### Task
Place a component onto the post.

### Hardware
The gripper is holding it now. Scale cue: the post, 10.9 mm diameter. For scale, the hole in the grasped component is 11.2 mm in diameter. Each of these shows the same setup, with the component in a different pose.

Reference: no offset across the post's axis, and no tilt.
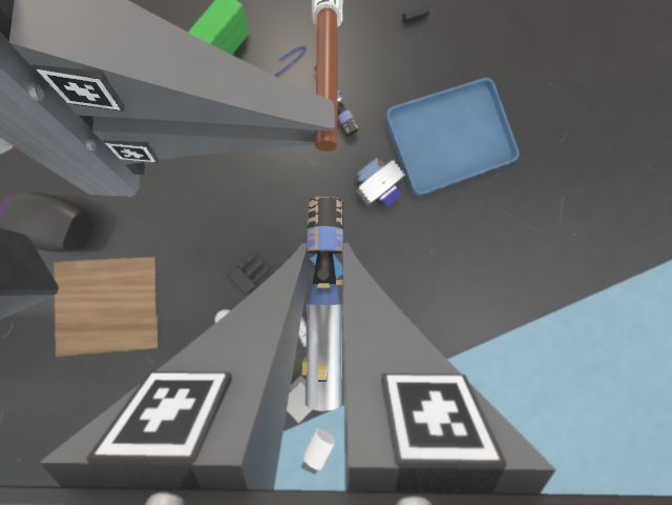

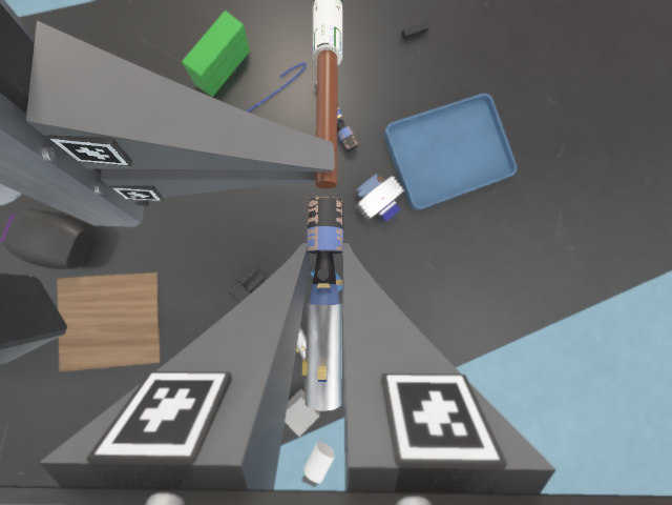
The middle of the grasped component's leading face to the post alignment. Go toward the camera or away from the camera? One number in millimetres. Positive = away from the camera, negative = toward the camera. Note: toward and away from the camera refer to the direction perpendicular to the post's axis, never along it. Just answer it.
6
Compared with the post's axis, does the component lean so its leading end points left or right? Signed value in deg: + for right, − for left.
0
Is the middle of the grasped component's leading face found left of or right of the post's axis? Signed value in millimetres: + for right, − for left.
0
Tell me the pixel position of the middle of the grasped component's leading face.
(325, 202)
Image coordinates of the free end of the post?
(326, 185)
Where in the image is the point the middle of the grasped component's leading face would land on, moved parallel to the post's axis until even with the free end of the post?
(325, 180)
